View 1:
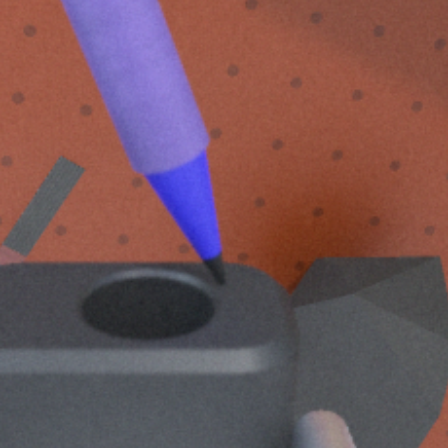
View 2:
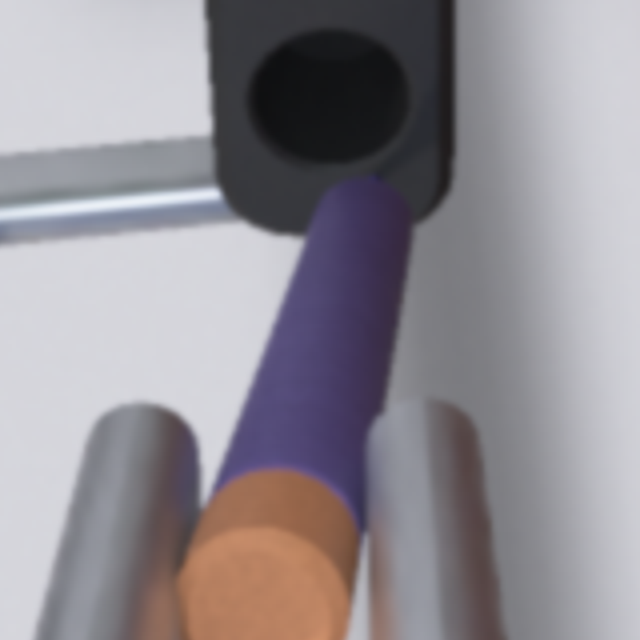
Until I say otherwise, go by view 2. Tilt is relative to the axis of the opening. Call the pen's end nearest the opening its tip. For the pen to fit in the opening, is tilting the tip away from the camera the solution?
No

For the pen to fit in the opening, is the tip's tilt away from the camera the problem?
Yes

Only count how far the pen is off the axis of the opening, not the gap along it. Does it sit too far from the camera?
Yes.

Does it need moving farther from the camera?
No.

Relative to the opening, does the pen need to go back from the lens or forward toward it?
Forward toward the lens, 9.7 mm.

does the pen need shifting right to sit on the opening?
no

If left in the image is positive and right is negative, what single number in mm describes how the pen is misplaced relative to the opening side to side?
-4.7 mm

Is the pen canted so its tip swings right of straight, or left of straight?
Right

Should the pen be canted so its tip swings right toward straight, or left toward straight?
Left
